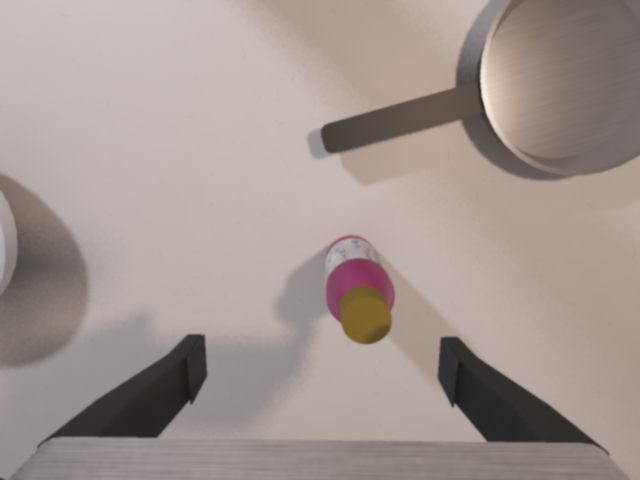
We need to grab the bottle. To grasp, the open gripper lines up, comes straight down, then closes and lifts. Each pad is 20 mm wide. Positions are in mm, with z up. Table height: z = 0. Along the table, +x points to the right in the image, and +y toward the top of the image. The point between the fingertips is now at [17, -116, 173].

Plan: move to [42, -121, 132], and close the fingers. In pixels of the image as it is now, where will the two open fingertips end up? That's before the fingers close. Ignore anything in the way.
[276, 326] and [463, 327]

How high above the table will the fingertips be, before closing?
132 mm

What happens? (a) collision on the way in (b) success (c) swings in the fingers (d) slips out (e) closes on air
e
